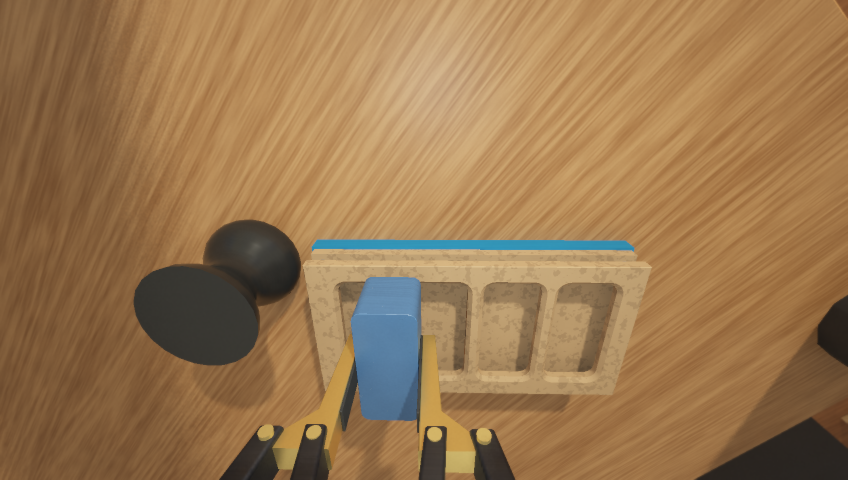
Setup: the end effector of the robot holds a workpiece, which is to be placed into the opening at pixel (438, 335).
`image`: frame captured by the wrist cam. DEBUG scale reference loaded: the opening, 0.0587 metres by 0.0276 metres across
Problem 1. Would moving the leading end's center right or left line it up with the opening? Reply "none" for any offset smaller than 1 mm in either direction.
Right
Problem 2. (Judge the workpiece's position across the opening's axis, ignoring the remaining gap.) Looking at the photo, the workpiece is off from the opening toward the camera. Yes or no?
Yes
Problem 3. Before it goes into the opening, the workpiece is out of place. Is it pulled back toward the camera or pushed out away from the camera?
Pulled back
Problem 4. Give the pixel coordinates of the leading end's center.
x=395, y=328
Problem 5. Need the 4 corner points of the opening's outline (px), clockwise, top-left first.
x=410, y=285, x=469, y=285, x=463, y=378, x=412, y=377
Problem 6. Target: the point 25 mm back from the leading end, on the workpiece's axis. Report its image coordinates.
x=387, y=368
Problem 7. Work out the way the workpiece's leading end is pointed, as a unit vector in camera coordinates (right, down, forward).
[0.04, -0.41, 0.91]
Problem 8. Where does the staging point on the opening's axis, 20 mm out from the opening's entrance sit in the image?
x=439, y=364
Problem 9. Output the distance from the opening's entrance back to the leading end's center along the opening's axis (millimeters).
8 mm
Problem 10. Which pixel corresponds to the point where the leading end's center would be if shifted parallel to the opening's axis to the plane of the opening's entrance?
x=396, y=317
